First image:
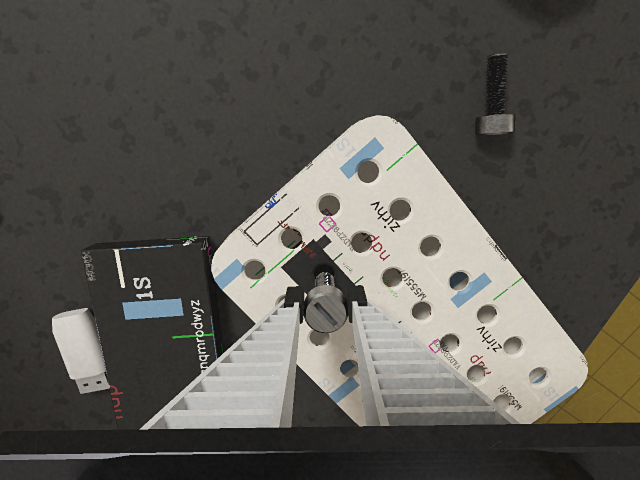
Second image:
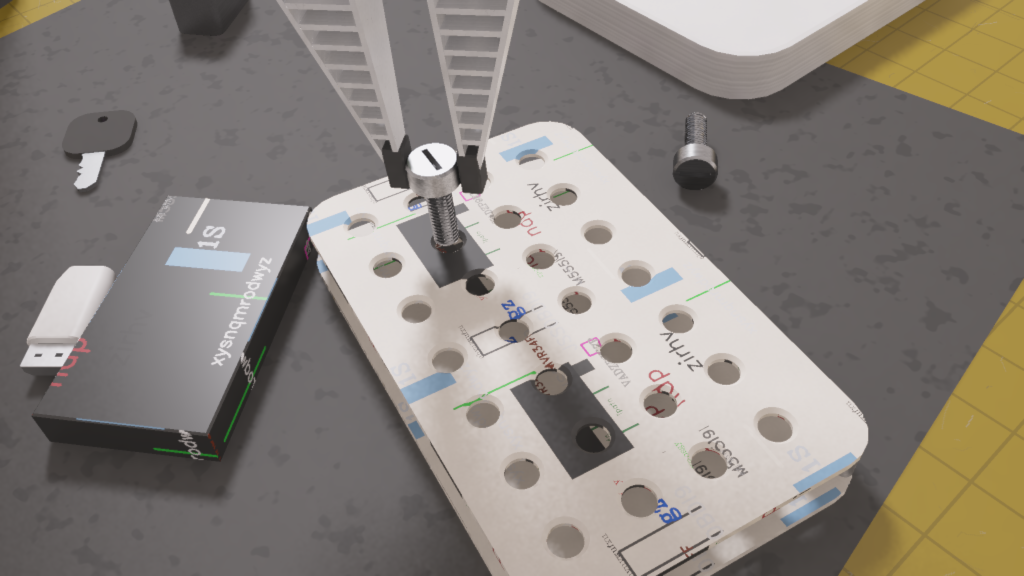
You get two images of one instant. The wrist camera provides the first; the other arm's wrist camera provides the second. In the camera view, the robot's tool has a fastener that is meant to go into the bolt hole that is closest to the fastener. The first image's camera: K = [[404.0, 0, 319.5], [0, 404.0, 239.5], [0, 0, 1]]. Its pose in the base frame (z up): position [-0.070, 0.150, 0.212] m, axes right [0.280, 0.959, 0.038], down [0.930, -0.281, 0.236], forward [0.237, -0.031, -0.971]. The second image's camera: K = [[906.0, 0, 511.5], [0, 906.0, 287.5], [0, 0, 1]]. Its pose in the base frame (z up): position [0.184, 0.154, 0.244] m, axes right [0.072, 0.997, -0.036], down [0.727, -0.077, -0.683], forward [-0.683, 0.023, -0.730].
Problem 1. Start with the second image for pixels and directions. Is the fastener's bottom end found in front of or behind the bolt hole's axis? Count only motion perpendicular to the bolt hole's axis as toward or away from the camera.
in front

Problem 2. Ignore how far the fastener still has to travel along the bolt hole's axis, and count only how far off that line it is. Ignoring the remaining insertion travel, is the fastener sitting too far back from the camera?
No.

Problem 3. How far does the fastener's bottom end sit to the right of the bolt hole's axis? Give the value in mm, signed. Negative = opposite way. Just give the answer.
0

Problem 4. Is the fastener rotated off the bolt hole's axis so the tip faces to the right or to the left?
right

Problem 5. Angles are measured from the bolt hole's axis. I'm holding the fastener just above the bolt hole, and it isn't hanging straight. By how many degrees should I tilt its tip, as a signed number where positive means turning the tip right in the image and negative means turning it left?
-3°
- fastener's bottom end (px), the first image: (324, 280)
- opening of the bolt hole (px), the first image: (324, 275)
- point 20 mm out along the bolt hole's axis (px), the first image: (327, 292)
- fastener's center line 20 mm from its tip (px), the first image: (325, 301)
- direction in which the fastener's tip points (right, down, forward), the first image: [0.00, -0.27, 0.96]
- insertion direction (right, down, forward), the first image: [-0.04, -0.24, 0.97]
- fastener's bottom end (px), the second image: (446, 237)
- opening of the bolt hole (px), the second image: (448, 240)
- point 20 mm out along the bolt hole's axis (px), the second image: (442, 190)
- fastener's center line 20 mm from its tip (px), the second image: (437, 187)
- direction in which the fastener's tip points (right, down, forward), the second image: [0.08, 0.66, 0.75]
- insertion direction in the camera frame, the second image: [0.04, 0.68, 0.73]
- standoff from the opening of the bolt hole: 3 mm
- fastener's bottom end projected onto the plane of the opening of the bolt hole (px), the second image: (447, 243)
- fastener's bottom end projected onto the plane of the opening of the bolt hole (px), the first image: (324, 278)
